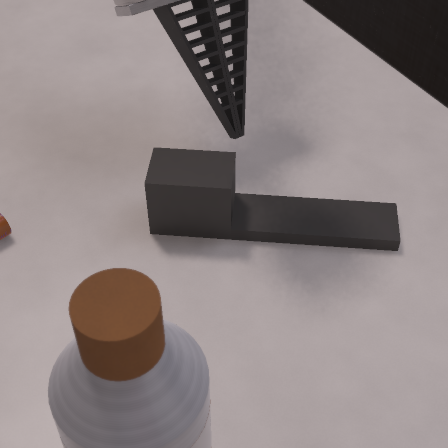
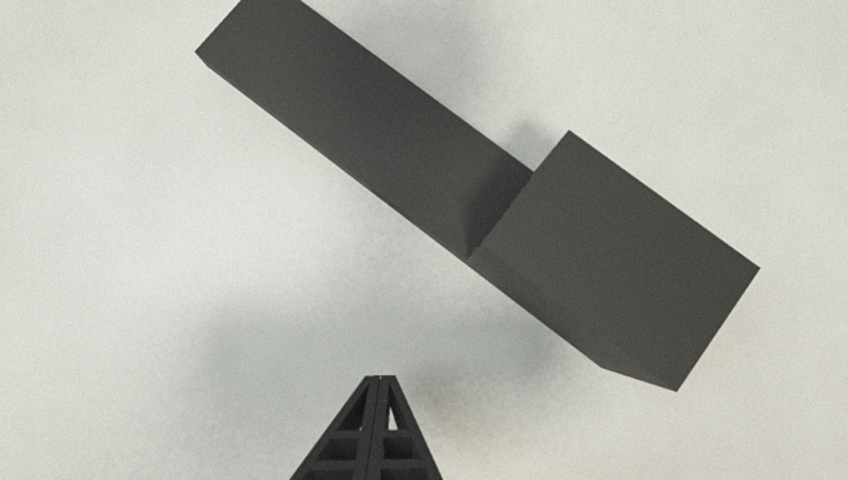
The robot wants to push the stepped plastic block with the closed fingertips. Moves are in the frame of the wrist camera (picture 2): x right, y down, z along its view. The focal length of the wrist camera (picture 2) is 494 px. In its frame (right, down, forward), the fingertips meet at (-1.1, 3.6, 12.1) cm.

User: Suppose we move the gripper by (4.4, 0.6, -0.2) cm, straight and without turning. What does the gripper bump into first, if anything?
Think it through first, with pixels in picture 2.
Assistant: Path of the gripper's tip: (380, 387) to (562, 414)
Height above the table: 2.3 cm to 2.5 cm
Nothing is in the way.
Answer: Nothing

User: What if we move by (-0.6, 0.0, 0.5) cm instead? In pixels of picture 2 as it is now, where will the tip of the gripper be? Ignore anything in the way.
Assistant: (359, 381)
